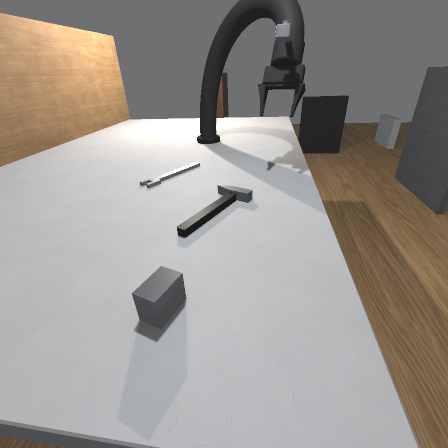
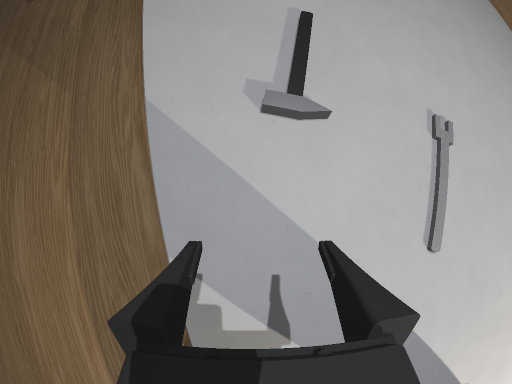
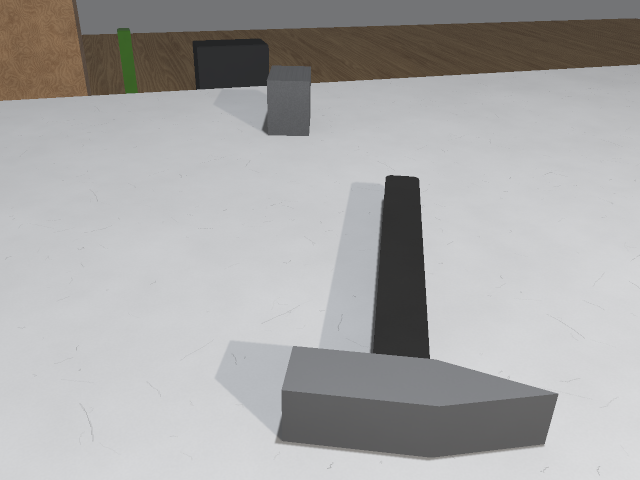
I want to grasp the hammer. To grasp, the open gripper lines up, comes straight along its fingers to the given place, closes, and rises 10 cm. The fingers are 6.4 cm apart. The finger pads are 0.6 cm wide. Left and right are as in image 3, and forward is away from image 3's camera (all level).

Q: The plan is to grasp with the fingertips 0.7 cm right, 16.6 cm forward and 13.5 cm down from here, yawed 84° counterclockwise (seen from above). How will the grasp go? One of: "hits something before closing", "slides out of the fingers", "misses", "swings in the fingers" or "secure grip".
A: secure grip
